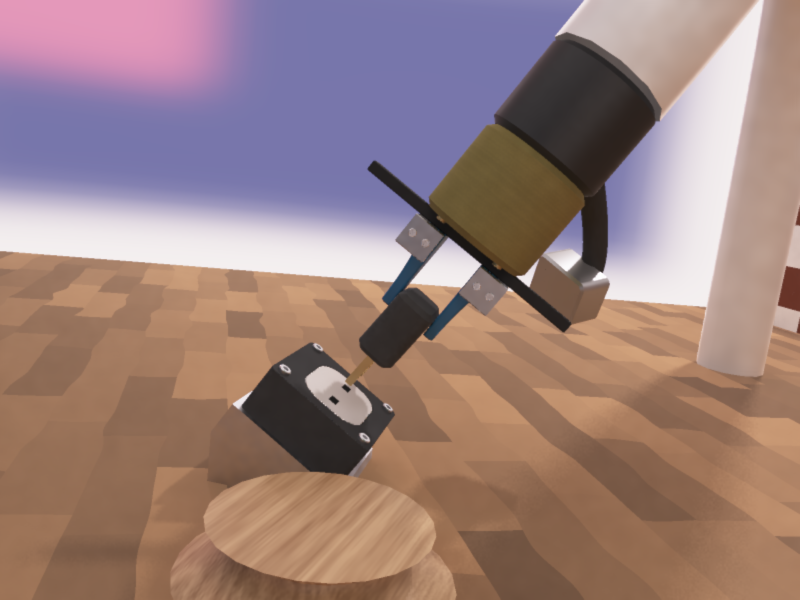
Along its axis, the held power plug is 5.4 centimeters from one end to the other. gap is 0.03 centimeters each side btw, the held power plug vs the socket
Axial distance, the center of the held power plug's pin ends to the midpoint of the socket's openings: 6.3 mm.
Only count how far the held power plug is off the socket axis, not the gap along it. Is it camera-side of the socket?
No.
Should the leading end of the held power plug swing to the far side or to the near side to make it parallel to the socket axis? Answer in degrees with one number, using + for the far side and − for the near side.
+2
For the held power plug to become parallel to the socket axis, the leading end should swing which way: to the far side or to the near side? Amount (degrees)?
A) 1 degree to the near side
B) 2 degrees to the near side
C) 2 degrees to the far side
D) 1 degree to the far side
C
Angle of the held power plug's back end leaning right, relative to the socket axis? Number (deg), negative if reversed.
+2
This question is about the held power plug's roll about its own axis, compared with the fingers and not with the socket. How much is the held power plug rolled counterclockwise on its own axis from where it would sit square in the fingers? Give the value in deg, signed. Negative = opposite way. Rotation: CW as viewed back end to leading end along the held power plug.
0
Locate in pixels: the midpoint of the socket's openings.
(340, 394)
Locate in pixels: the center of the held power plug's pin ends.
(354, 377)
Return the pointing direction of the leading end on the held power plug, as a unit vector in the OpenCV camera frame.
[-0.65, 0.73, 0.21]
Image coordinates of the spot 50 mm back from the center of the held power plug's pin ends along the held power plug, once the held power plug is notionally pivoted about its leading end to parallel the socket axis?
(414, 305)
